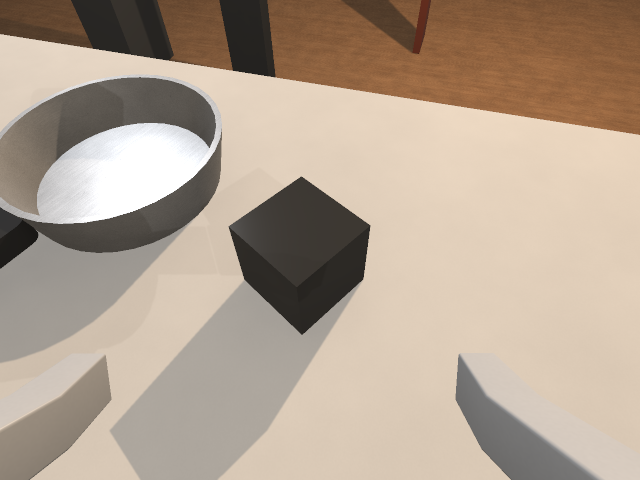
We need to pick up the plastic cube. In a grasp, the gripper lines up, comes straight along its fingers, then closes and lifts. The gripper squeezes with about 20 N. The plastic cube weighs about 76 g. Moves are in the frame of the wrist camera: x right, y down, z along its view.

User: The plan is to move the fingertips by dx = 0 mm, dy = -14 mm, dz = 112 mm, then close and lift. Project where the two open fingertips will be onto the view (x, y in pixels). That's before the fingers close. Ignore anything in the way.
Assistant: [223, 275] and [381, 274]

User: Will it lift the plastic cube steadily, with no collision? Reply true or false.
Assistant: false

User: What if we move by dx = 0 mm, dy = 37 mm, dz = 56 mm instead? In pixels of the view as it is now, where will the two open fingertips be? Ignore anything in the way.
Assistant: [188, 427] and [405, 427]

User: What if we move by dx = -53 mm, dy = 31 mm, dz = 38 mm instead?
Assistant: [2, 434] and [247, 435]

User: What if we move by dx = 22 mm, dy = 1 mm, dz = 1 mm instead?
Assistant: [207, 378] and [553, 378]

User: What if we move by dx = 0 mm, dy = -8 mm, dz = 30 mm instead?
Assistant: [160, 316] and [422, 316]

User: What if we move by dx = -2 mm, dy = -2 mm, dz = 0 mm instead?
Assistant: [99, 367] and [446, 367]

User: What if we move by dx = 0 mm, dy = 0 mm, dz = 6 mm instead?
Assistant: [120, 369] and [449, 369]

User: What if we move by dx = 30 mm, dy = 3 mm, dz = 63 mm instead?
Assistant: [274, 329] and [481, 328]

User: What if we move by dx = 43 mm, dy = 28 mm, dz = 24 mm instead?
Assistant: [304, 447] and [582, 447]
